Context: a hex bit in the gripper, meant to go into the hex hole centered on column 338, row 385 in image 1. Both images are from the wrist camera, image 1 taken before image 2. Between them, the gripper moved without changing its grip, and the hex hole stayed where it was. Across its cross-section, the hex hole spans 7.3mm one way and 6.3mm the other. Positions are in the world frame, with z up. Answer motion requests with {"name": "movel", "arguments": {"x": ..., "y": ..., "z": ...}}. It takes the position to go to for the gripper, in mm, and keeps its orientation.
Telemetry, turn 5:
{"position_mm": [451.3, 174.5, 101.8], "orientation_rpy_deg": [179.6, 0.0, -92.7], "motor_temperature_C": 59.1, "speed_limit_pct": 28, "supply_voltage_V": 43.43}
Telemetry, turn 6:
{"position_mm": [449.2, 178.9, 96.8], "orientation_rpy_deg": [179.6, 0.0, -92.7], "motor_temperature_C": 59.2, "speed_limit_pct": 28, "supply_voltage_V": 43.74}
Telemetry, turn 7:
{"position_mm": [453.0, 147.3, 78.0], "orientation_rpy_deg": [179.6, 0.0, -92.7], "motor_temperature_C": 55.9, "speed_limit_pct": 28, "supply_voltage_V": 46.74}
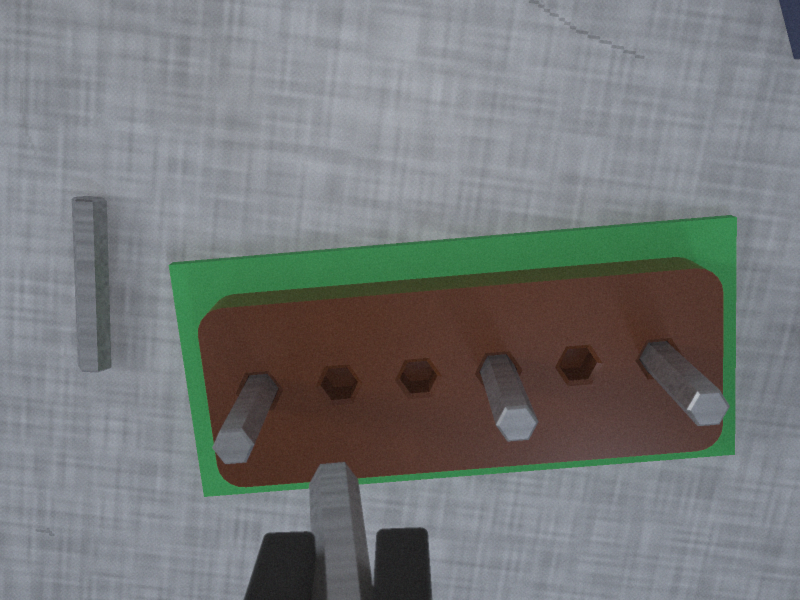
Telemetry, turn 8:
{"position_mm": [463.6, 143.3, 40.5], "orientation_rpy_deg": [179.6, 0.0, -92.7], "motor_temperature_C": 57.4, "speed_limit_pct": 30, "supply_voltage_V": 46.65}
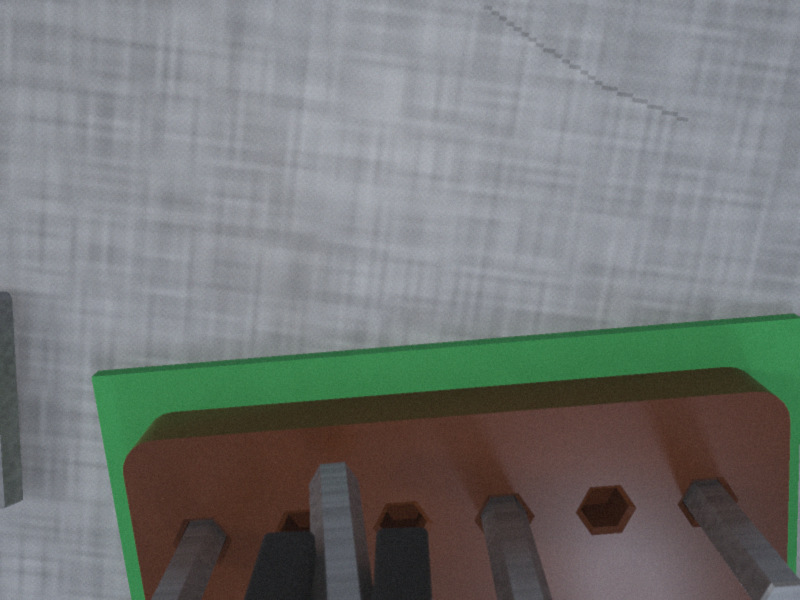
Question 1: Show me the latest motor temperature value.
57.4 C
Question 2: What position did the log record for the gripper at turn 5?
[451.3, 174.5, 101.8]
